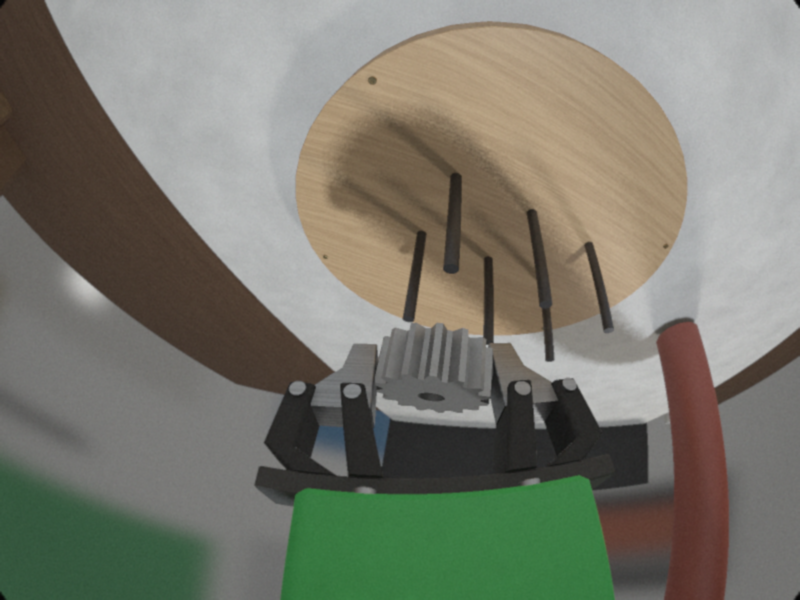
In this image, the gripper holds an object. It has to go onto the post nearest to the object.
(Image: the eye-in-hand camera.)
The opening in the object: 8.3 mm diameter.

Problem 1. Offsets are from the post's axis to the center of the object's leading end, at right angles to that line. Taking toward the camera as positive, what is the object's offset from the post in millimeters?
6.2 mm

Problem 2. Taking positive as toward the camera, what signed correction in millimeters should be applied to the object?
-6.2 mm

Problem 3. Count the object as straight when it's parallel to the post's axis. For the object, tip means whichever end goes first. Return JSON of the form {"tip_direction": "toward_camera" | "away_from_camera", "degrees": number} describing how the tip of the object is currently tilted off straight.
{"tip_direction": "away_from_camera", "degrees": 3.2}

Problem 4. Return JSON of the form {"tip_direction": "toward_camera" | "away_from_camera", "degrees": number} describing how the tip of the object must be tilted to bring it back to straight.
{"tip_direction": "toward_camera", "degrees": 3.2}

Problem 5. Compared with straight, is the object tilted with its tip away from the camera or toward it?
It's tilted with its tip away from the camera.

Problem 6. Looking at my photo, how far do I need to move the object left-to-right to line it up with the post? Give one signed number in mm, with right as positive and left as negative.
+2.2 mm
